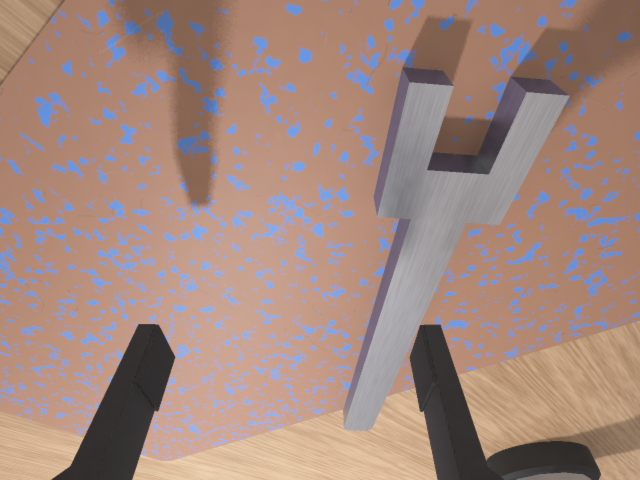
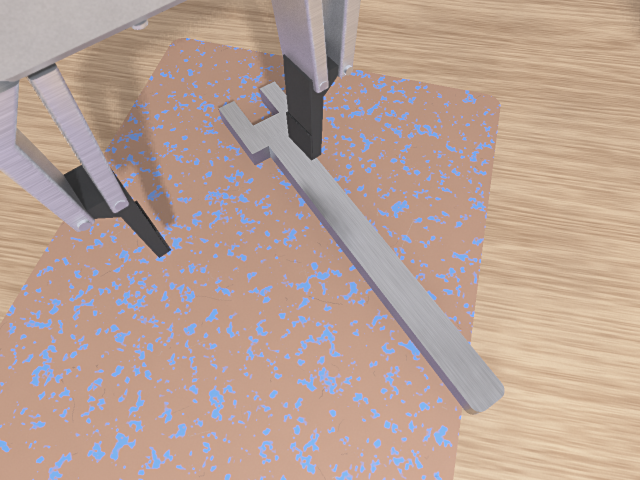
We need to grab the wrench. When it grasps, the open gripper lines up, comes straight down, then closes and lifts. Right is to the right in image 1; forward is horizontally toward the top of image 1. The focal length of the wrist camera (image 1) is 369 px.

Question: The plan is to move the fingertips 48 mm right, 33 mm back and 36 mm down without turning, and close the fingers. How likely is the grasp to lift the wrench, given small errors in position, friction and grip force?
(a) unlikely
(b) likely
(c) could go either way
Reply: b

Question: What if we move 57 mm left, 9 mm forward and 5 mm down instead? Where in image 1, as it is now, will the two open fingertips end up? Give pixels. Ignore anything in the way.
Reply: [1, 314] and [253, 314]

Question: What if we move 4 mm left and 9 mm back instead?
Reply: [163, 353] and [399, 354]
